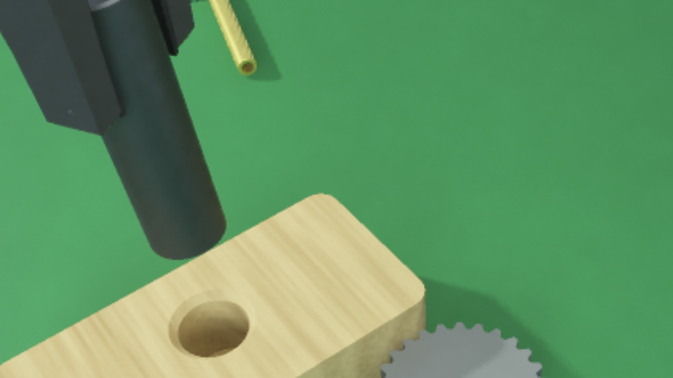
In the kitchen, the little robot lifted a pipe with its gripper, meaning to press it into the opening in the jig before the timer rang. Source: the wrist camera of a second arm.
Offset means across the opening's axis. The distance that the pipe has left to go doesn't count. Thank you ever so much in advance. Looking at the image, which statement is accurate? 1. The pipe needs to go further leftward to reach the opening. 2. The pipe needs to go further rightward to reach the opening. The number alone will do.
1
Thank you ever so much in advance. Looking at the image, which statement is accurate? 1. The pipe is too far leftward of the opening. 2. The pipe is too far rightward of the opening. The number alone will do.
2
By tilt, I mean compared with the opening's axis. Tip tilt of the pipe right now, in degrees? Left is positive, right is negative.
-2.5°
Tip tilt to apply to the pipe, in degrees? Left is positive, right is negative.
+2.5°
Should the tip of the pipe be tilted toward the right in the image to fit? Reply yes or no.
no
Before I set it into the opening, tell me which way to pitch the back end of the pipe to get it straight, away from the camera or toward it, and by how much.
Toward the camera by 2.2°
